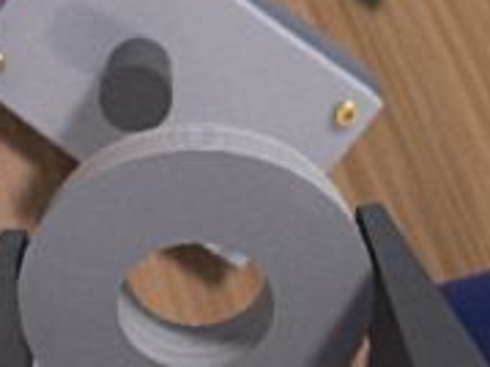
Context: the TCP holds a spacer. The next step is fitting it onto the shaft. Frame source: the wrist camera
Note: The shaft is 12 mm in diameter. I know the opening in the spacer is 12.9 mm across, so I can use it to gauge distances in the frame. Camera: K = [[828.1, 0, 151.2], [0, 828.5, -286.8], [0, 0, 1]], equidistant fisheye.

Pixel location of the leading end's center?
(196, 268)
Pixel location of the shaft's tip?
(135, 99)
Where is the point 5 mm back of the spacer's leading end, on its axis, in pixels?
(196, 291)
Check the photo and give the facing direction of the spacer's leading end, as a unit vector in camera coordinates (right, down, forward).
[0.06, 0.21, 0.98]
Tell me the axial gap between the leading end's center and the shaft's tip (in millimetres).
62
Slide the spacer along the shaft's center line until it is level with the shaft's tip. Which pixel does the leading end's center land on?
(183, 89)
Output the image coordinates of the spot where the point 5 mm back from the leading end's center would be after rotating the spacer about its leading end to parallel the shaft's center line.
(198, 294)
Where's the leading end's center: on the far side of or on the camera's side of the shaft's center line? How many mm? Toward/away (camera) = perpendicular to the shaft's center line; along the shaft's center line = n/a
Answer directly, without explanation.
2 mm to the camera's side
